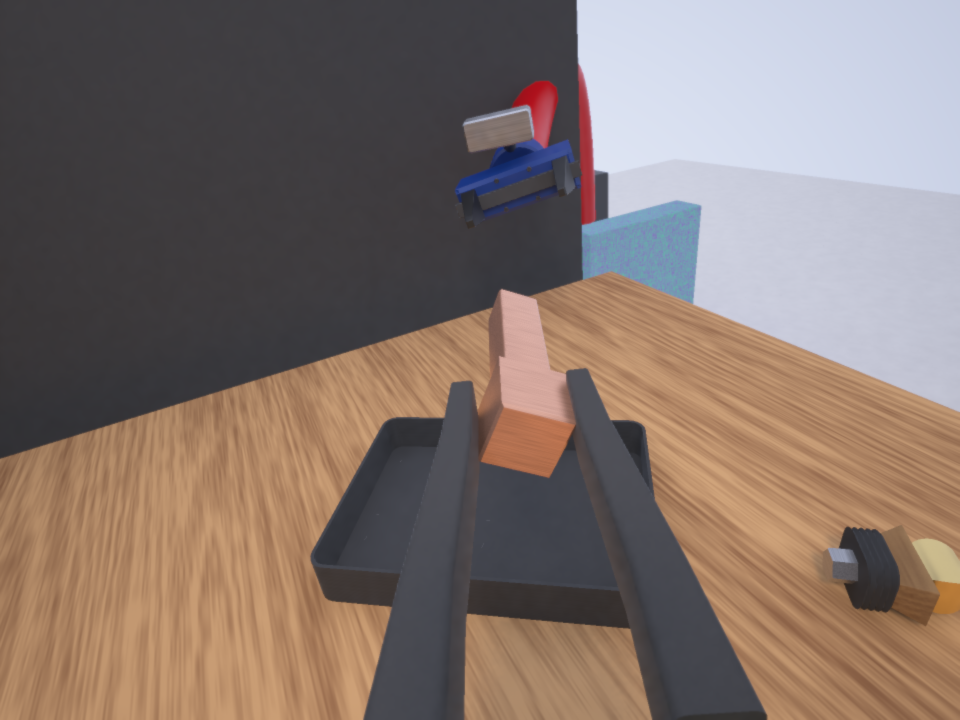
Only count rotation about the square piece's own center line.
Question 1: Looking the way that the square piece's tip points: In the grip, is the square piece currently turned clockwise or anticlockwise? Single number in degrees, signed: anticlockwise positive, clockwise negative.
-25

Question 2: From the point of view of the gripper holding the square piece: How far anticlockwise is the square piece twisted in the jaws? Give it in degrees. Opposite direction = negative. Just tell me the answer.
-25
